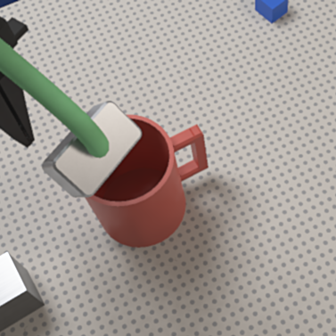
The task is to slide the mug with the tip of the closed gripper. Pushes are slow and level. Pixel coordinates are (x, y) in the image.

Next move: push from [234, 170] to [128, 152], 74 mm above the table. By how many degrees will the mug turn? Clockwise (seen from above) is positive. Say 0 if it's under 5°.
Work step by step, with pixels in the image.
In the image, it goes mostly left.
The center of mass is at [140, 184]. Projected to the push's height, it's at [134, 166].
The push's line passes above the center of mass.
Pushing left, above the center of mass, turns it counterclockwise.
Answer: -28
